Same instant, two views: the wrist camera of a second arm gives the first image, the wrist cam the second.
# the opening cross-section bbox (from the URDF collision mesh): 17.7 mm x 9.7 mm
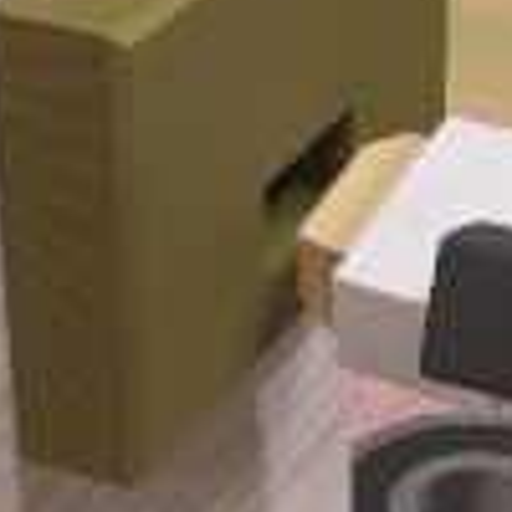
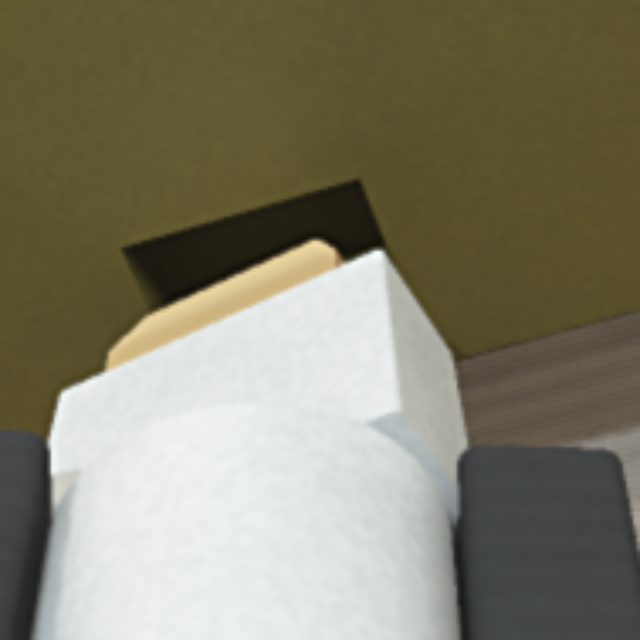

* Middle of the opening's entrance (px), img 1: [309, 193]
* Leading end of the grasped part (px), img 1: [332, 220]
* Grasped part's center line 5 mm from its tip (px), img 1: [383, 234]
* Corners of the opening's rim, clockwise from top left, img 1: [263, 187], [352, 104], [351, 197], [265, 285]
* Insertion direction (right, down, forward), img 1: [-0.92, -0.23, 0.32]
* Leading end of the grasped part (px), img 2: [257, 315]
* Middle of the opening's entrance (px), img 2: [263, 268]
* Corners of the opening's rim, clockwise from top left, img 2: [120, 247], [359, 178], [404, 289], [170, 355]
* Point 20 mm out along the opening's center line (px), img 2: [249, 474]
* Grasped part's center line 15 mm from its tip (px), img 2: [250, 480]
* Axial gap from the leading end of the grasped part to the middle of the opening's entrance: 2.7 mm
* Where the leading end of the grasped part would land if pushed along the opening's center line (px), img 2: [259, 291]
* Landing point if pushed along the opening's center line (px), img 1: [305, 214]
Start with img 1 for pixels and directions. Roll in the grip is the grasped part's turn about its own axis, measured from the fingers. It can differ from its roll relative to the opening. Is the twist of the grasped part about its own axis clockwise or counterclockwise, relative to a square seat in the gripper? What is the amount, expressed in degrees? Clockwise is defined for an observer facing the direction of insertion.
Counterclockwise, 30.2°
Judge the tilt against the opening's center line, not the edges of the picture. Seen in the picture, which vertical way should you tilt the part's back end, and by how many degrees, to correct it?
Up, 2.1°
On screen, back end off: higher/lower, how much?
Lower, 2.1°
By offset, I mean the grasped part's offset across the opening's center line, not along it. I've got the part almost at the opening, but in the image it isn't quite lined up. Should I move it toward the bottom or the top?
top
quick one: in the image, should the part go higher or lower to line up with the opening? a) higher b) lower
a
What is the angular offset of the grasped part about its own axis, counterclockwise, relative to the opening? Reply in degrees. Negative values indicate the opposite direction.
9.5
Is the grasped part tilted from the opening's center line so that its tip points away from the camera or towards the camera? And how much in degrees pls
Towards, 1.5°
